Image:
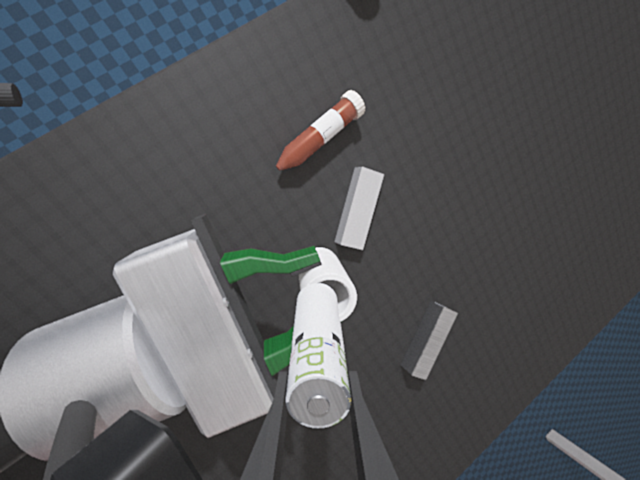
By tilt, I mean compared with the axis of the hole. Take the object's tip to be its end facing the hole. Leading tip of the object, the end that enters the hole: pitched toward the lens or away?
Toward the lens
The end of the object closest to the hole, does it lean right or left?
It leans right.
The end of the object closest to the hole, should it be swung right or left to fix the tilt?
It should be swung left.
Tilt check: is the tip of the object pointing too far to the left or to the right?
right
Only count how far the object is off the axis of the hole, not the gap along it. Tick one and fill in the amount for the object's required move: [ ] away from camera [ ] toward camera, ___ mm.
Away from camera, 2.3 mm
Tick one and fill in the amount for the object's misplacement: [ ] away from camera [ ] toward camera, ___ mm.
Toward camera, 2.3 mm
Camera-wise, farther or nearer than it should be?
Nearer
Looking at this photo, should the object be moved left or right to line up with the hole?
It should be moved right.
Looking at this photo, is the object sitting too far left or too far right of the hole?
It's sitting too far left.
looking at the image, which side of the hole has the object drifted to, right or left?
left
